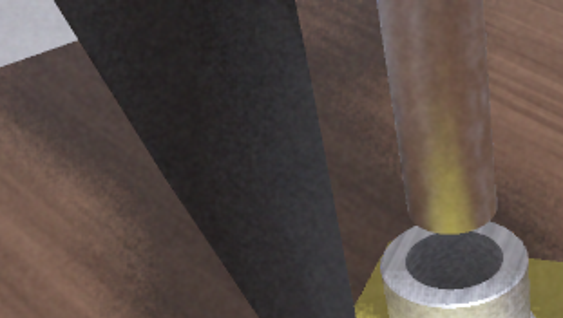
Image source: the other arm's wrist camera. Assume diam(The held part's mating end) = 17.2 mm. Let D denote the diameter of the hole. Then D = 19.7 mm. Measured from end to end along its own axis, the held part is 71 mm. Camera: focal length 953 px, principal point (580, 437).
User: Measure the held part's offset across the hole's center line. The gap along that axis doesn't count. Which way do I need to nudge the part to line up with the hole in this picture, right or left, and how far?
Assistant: Left, 0.7 mm
